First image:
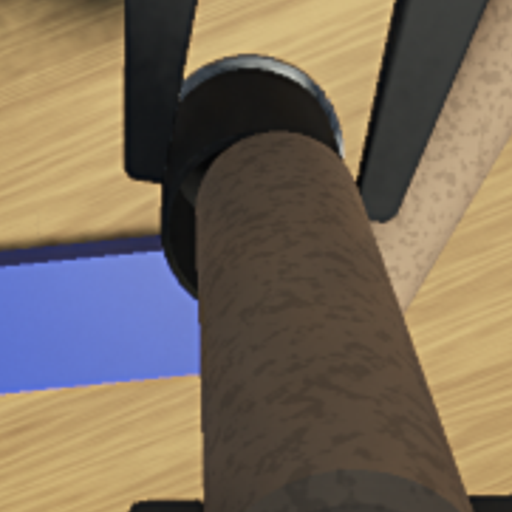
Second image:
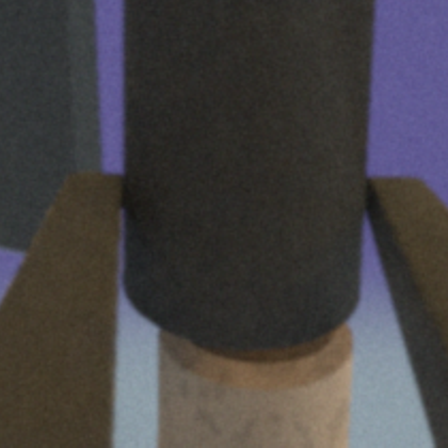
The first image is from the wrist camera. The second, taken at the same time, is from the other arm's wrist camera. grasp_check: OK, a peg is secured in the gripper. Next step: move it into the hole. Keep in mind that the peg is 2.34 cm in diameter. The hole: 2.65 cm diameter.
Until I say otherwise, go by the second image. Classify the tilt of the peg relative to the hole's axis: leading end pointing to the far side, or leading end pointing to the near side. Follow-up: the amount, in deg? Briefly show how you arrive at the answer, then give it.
Leading end at (255, 317)
10 mm back along its center line: (253, 391)
If it were straight, that would be at (253, 391)
The difference has a component of 0.0 px to the far side
At about 4.83 px/mm, that's 0.0 / 4.83 = 0.0 mm
Its back end leans asin(0.0 / 10) = 0° that way
Answer: 0 deg
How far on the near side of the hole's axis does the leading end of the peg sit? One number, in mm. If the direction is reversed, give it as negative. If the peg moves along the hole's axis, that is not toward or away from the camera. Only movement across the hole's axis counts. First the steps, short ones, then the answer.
The second image: leading end at (255, 317), hole at (240, 285)
The first image: leading end at (277, 207), hole at (260, 228)
Let g be the gap along the axis, d the offset away from the second image's camera, and s the offset to the right in the second image
s ≈ 2.0 mm
In the second image it looks 3.6 mm out along the axis: 0.87 g - 0.49 d = 3.6
In the first image it looks -2.7 mm out along the axis: 0.31 g + 0.93 d + 0.22 s = -2.7
Solving: g = 1.9 mm, d = -4.0 mm
Answer: 4.0
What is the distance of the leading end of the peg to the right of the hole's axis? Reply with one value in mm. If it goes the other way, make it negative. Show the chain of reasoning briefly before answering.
Leading end at (255, 317), hole at (240, 285)
Gap along the axis ≈ 1.9 mm
Pushed straight in, it lands at (256, 303)
Its miss has a component of 16.2 px right
Scale that way ≈ 8.29 px/mm
Offset = 16.2 / 8.29 = 2.0 mm
Answer: 2.0
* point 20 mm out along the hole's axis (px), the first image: (266, 274)
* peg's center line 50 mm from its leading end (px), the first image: (300, 334)
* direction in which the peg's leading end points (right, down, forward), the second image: [0.00, -0.97, -0.25]
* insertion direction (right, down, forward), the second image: [0.00, -0.97, -0.25]
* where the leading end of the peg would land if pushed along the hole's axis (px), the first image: (276, 203)
